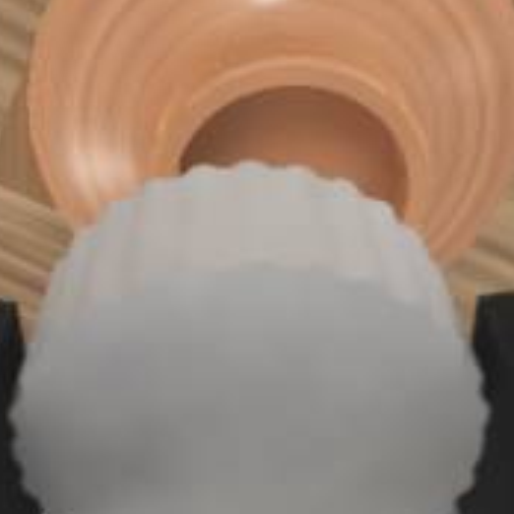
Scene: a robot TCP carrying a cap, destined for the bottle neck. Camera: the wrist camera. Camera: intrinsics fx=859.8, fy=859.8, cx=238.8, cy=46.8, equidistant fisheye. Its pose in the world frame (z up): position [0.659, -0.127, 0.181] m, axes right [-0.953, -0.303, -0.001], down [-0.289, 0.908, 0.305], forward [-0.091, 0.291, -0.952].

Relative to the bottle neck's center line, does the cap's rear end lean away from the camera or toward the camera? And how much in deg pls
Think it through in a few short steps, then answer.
Leading end at [246, 343]
10 mm back along its center line: [248, 409]
If it were straight, that would be at [246, 409]
The difference has a component of 0.4 px away from the camera
At about 7.98 px/mm, that's 0.4 / 7.98 = 0.1 mm
Its rear end leans asin(0.1 / 10) = 1° that way, so its leading end points toward the camera
So: Away, 1°
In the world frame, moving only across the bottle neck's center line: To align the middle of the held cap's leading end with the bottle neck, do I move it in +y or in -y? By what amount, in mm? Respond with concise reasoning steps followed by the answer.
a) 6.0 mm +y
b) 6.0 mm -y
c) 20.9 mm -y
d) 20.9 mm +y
Move right ≈ 6.1 mm, along [-0.93, -0.37, 0.00]
Move away from the camera ≈ -4.0 mm, along [-0.37, 0.93, 0.00]
y: 6.1 × -0.37 + -4.0 × 0.93 = -6.0 mm
So: b
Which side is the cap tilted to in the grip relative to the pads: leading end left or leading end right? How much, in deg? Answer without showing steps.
Left, 1°
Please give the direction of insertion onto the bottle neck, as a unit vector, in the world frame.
[0.00, 0.00, -1.00]
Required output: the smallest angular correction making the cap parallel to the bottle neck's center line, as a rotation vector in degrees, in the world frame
[0, 1, 0]
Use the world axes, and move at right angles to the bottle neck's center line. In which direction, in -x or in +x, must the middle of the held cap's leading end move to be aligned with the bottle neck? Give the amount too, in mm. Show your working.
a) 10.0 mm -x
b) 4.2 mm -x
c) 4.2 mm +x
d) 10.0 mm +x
Move right ≈ 6.1 mm, along [-0.93, -0.37, 0.00]
Move away from the camera ≈ -4.0 mm, along [-0.37, 0.93, 0.00]
x: 6.1 × -0.93 + -4.0 × -0.37 = -4.2 mm
So: b
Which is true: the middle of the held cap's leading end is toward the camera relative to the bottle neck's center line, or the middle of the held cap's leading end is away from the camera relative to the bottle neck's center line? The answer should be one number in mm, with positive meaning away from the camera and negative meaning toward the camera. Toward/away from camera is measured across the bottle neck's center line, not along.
4.0
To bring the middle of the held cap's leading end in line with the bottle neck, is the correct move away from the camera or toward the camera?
Toward
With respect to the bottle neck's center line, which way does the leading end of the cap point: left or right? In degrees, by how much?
Left, 1°
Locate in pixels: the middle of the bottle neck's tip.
[292, 196]
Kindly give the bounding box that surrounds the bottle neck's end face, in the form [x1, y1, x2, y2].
[153, 65, 427, 309]
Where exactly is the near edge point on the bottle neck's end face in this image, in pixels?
[285, 65]
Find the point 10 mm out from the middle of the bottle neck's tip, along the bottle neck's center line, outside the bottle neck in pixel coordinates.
[297, 237]
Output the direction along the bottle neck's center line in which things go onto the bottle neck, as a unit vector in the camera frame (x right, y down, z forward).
[0.00, -0.30, 0.95]
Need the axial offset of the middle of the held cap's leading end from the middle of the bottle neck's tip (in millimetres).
23.8 mm
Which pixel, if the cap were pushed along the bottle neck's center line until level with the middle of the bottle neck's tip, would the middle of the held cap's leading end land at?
[244, 228]
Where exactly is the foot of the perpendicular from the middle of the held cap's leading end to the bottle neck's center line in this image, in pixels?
[305, 307]
